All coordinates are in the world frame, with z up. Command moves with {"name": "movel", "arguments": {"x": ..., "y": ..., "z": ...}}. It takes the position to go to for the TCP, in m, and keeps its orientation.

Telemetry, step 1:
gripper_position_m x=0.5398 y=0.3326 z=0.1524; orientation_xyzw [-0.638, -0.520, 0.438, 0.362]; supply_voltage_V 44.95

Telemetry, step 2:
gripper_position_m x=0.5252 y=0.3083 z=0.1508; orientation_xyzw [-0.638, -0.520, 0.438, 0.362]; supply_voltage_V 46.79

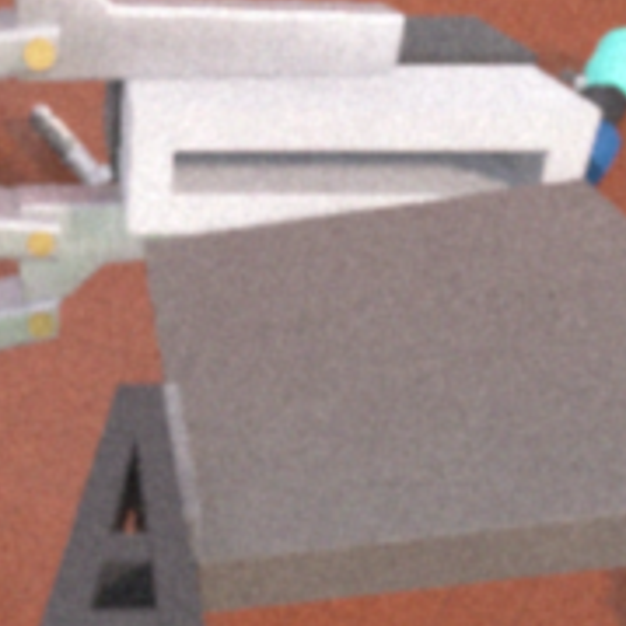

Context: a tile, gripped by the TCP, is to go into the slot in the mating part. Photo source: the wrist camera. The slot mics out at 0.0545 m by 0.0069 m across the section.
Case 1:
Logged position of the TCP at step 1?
x=0.5398 y=0.3326 z=0.1524
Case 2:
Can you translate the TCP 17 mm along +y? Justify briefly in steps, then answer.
Now at x=0.5252 y=0.3083 z=0.1508
Move by x=0.0000 y=0.0170 z=0.0000
x: 0.5252 + 0.0000 = 0.5252
y: 0.3083 + 0.0170 = 0.3253
z: 0.1508 + 0.0000 = 0.1508
Final answer: {"name": "movel", "arguments": {"x": 0.5252, "y": 0.3253, "z": 0.1508}}
